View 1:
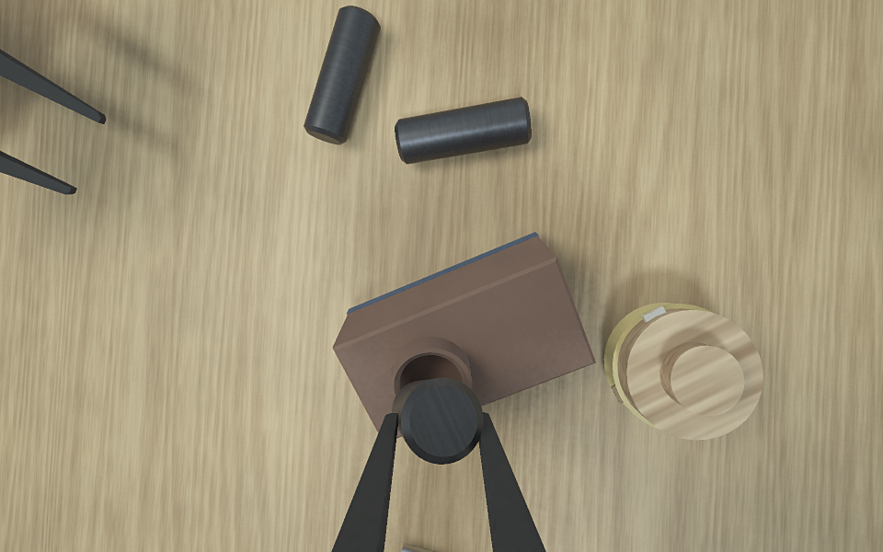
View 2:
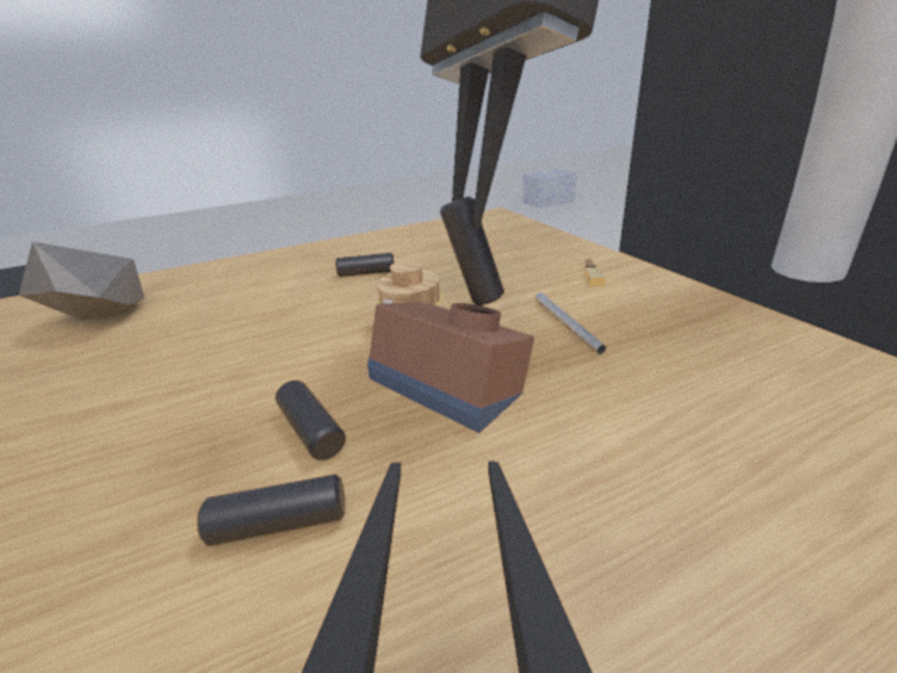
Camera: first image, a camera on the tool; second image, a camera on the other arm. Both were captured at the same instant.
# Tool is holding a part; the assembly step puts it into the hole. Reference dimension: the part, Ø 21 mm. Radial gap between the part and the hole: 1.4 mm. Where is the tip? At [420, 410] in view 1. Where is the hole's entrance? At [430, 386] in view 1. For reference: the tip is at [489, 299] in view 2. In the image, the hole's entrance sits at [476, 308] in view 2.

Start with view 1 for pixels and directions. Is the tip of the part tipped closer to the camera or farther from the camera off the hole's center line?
Farther
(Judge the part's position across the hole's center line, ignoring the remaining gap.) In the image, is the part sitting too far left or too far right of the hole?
Left
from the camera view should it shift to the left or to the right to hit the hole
to the right
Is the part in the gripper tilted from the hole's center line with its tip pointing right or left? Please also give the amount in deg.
6° left
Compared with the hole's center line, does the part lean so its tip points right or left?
Left
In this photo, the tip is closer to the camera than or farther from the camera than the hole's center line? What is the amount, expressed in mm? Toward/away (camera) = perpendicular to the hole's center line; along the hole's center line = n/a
6 mm farther
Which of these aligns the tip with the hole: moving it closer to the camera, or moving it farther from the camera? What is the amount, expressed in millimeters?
6 mm closer
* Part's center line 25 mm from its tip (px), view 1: [427, 413]
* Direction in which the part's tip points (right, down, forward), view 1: [-0.13, 0.22, 0.97]
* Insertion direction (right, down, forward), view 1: [-0.01, -0.29, 0.96]
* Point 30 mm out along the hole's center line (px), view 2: [484, 259]
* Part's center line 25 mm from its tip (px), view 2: [475, 260]
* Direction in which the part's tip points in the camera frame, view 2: [0.34, 0.87, 0.34]
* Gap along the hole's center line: 7 mm
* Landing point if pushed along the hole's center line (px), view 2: [487, 310]
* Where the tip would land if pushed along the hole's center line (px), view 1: [421, 399]
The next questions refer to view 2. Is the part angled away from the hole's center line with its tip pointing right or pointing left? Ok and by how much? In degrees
28° right
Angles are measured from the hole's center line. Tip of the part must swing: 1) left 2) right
1
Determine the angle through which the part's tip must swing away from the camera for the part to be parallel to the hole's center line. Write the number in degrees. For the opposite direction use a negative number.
-11
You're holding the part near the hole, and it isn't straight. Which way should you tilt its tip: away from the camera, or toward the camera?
toward
